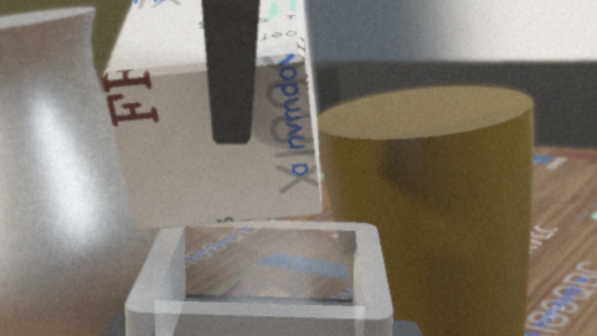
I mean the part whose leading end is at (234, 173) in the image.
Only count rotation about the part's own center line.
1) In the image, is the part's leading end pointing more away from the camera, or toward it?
away

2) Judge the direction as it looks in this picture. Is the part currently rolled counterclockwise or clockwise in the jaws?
clockwise

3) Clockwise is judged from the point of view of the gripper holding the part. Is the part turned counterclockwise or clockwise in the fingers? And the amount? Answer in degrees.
clockwise, 5 degrees
